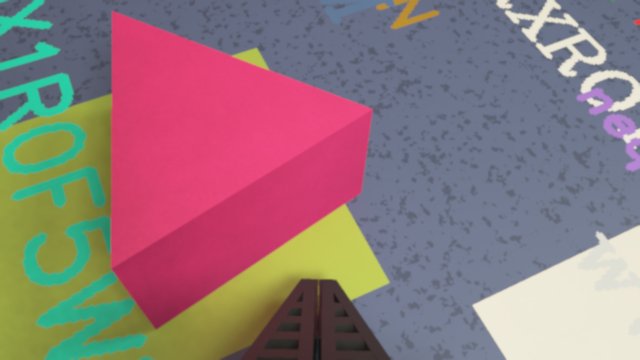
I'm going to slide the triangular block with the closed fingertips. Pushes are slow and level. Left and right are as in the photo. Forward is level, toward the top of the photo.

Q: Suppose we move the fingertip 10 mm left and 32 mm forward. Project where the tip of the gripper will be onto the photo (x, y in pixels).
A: [285, 199]

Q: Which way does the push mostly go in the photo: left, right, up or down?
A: up

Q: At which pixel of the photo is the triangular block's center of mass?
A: [212, 162]

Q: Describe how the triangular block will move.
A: It slides, and turns counterclockwise by about 15° (seen from above).
